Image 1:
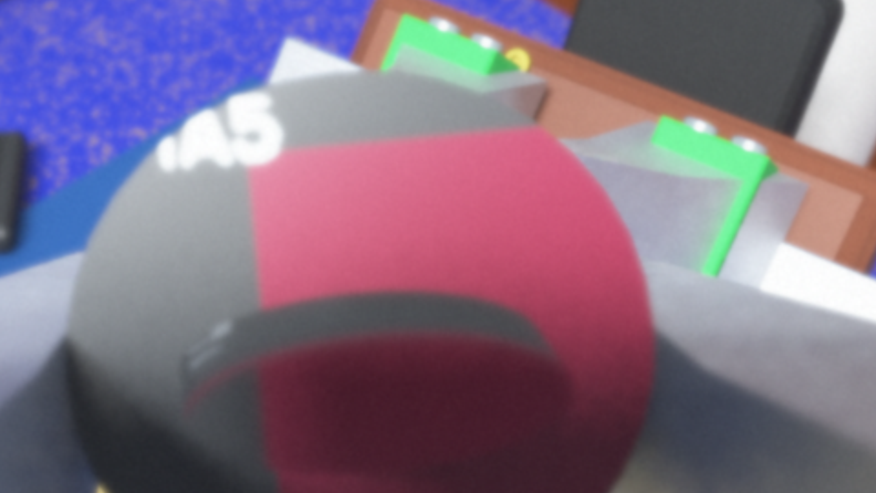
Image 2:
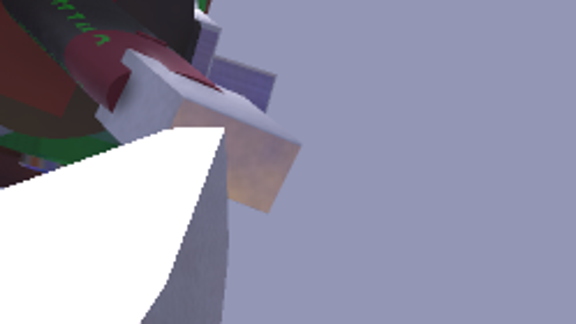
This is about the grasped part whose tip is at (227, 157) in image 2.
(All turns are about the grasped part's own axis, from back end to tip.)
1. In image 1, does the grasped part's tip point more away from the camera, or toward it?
away
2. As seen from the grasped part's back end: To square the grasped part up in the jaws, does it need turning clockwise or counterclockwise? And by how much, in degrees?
clockwise, 5 degrees
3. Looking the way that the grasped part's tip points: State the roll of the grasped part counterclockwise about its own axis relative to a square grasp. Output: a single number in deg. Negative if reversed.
5
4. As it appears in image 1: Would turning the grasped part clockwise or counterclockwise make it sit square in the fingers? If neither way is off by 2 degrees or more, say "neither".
clockwise
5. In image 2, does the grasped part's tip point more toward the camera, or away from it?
toward
